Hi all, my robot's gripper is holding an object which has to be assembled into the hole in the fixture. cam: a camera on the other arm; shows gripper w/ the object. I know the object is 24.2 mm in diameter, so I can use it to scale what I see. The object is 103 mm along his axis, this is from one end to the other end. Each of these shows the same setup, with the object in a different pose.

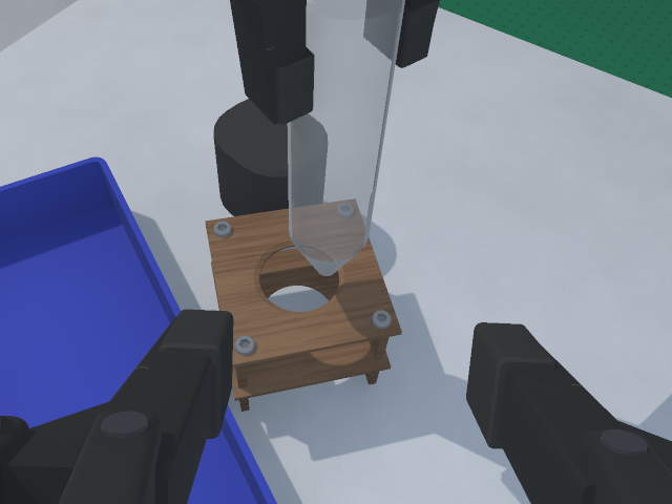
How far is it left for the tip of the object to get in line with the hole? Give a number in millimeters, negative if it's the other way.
9
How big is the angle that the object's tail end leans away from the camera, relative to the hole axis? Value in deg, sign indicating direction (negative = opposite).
-1
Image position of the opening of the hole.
(299, 275)
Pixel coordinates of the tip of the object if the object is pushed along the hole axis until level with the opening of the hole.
(324, 284)

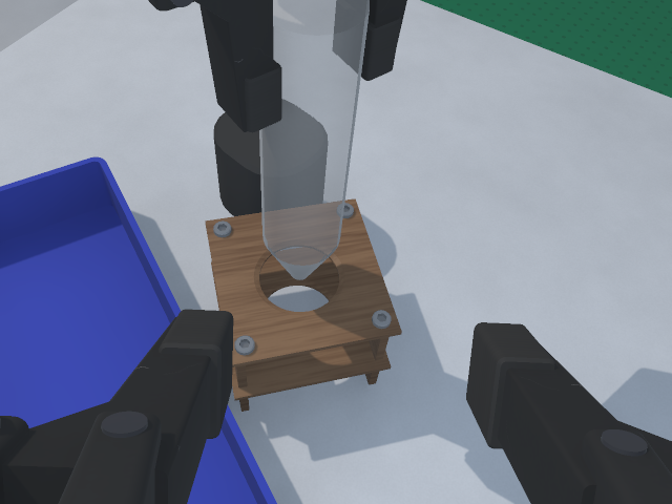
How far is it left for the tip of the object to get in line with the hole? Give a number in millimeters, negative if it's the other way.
0
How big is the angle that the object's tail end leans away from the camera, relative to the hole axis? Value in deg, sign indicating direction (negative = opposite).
0
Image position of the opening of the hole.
(299, 275)
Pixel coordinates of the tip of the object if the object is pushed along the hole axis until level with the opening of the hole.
(299, 275)

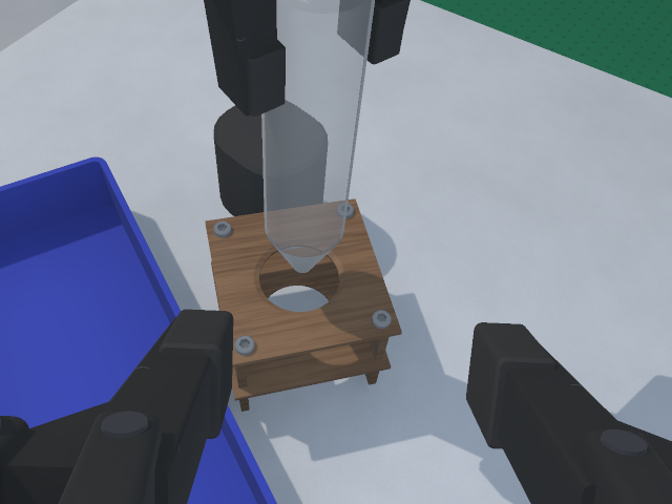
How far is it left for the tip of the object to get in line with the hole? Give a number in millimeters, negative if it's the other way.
1
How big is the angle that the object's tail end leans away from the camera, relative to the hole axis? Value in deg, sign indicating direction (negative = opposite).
0
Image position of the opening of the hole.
(299, 275)
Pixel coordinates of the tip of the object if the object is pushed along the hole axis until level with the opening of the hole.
(301, 278)

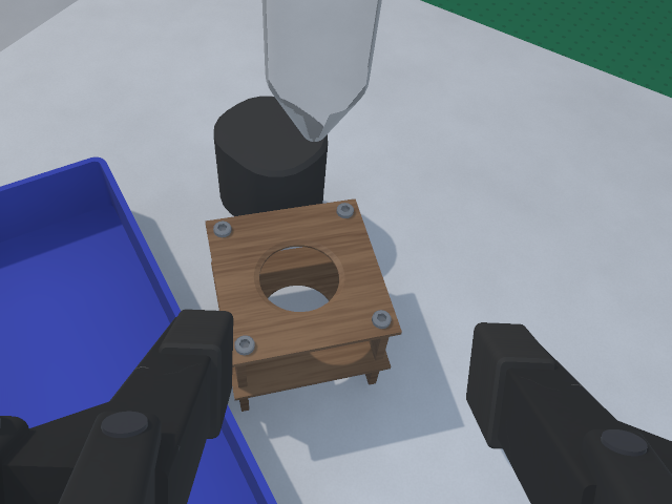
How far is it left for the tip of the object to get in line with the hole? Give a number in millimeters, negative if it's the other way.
2
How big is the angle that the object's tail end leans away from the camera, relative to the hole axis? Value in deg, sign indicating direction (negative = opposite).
-8
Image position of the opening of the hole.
(299, 275)
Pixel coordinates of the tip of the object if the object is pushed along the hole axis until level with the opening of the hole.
(305, 272)

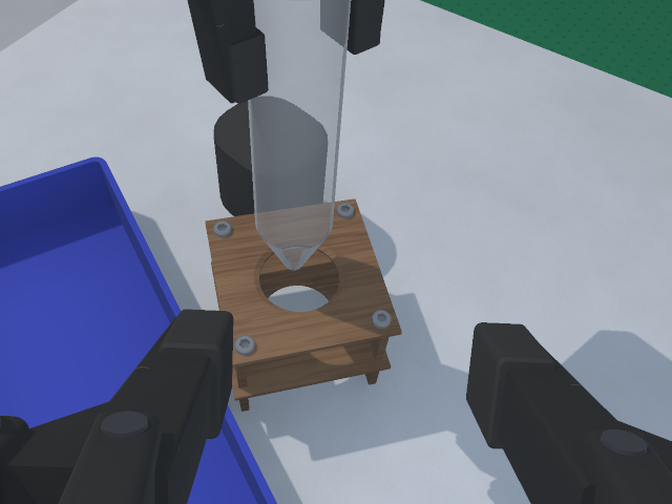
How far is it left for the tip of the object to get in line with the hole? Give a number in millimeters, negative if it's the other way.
-2
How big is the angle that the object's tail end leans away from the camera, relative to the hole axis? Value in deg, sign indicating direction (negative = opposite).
3
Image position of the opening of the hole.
(299, 275)
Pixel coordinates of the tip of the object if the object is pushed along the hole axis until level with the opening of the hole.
(293, 269)

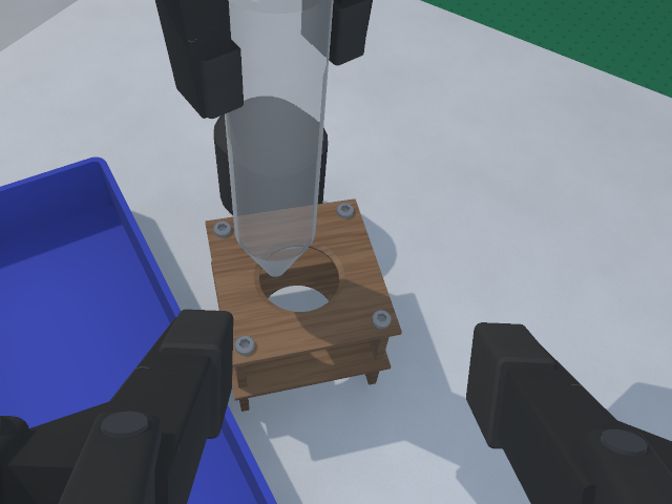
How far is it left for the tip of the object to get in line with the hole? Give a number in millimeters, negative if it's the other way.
-8
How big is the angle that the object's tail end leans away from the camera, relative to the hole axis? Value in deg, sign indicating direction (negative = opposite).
0
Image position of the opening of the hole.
(299, 275)
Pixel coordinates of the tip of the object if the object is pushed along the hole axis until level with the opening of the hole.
(275, 283)

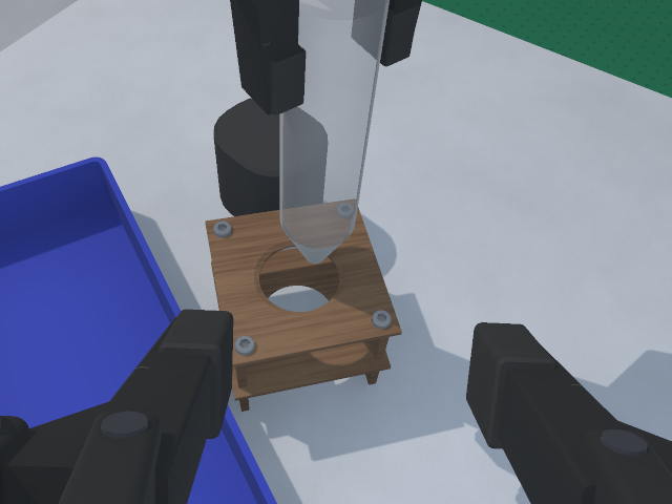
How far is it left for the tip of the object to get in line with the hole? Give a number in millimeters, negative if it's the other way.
5
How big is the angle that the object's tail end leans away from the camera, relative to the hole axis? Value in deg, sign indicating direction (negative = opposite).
0
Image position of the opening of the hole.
(299, 275)
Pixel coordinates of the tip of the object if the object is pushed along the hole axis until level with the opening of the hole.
(314, 258)

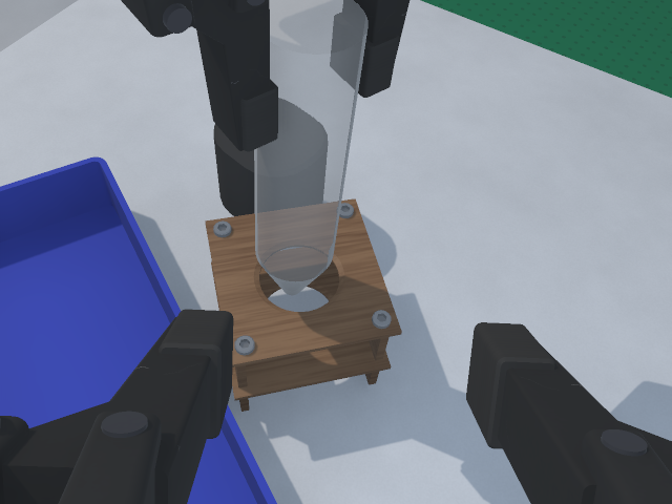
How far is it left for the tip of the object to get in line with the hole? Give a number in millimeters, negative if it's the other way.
-2
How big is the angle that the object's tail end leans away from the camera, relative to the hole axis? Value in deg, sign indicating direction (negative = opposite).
1
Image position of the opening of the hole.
(299, 275)
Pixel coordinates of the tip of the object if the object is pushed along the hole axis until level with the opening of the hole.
(291, 288)
